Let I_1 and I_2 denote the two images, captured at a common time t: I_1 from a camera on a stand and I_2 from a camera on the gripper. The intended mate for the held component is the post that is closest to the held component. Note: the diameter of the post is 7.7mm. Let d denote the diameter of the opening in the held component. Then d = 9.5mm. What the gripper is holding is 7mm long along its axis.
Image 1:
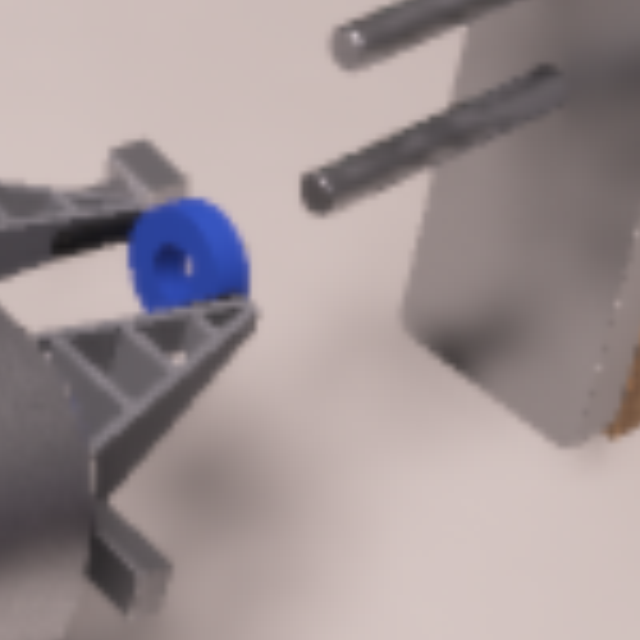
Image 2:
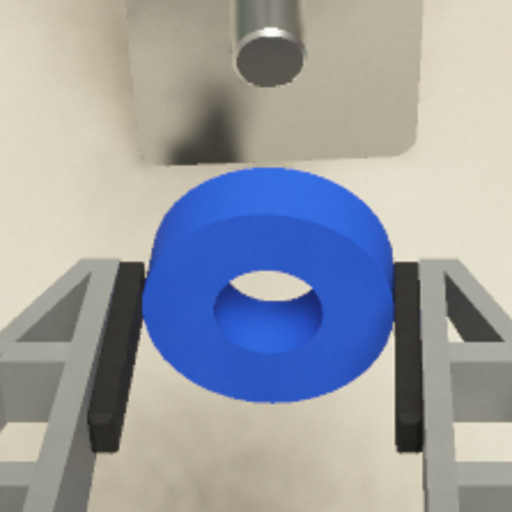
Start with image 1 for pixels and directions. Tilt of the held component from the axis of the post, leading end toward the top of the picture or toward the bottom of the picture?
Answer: down
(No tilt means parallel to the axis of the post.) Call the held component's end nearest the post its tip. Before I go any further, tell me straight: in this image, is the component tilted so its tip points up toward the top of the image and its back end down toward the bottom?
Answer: No
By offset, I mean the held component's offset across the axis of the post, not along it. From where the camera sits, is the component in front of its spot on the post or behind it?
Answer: behind
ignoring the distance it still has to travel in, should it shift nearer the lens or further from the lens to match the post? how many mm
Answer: nearer the lens, 3.6 mm
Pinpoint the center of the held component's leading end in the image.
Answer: x=205, y=264
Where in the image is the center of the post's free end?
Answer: x=314, y=196
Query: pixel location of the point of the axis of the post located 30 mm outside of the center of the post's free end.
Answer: x=178, y=259
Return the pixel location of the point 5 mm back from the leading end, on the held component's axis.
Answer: x=181, y=270
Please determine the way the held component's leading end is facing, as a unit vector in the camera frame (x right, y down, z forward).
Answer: [0.86, -0.20, 0.48]
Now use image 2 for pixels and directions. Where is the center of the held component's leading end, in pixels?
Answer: x=273, y=261
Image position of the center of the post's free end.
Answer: x=269, y=61
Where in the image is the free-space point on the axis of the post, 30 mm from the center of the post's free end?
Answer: x=279, y=288
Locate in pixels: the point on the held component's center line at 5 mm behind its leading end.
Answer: x=269, y=299
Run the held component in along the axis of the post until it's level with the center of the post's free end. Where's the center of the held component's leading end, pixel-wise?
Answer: x=266, y=94
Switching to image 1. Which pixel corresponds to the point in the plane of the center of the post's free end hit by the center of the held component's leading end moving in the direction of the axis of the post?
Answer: x=308, y=215
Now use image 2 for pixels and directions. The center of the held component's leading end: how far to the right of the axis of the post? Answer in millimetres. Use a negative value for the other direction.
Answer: -0.5
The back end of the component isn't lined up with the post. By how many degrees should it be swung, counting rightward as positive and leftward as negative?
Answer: +5.0°
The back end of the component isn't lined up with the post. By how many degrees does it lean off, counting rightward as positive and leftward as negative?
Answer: -5.0°
